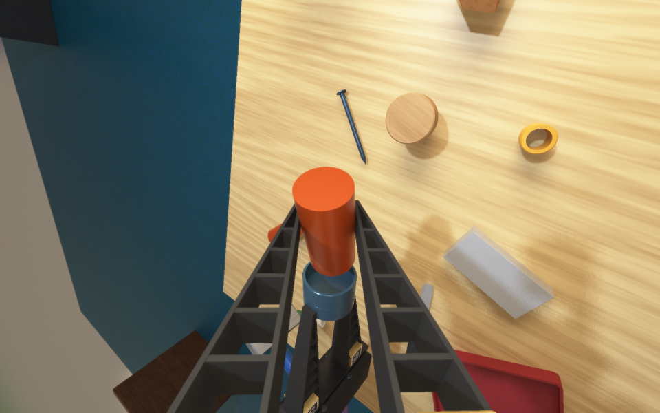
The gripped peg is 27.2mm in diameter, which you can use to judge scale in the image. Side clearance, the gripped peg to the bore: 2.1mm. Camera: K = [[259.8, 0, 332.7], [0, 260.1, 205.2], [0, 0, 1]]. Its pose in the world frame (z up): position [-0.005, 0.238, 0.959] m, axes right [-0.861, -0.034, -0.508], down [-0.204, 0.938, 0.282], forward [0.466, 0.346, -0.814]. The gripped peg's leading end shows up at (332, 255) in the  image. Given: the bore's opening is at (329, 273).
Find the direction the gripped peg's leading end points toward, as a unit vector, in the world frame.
[0.15, 0.88, -0.46]

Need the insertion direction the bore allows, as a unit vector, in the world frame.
[0.10, 0.98, -0.17]

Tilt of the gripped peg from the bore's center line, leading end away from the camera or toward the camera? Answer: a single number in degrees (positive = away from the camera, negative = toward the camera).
17

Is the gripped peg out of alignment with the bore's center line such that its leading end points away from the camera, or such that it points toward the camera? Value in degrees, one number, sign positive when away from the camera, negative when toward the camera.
17

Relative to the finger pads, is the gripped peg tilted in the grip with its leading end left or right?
Right

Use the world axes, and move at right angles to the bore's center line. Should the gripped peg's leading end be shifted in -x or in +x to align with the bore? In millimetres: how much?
+x, 1.9 mm

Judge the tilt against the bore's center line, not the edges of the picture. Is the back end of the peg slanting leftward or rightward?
It slants leftward.

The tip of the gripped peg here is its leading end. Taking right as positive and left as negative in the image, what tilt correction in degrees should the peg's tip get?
-5°

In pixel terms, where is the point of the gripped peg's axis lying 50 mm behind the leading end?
(324, 197)

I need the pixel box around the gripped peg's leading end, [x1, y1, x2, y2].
[310, 236, 355, 276]

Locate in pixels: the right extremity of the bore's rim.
(354, 274)

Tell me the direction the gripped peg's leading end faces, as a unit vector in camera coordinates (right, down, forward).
[0.07, 0.66, 0.75]

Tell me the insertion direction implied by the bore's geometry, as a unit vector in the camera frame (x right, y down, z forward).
[-0.03, 0.85, 0.53]

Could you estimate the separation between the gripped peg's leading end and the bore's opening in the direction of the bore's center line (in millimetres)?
17.0 mm

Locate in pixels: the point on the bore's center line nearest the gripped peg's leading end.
(330, 253)

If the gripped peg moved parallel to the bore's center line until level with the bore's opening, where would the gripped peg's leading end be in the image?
(331, 275)
